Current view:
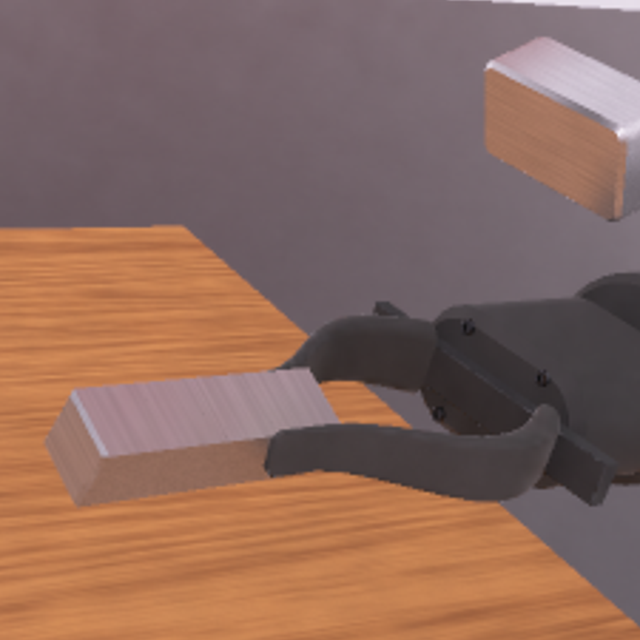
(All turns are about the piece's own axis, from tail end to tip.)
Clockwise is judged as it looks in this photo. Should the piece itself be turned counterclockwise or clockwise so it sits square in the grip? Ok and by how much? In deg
Counterclockwise, 23°
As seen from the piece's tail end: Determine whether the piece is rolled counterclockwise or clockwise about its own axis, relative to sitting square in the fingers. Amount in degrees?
Counterclockwise, 23°
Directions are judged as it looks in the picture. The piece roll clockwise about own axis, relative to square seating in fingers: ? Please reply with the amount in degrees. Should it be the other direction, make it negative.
23
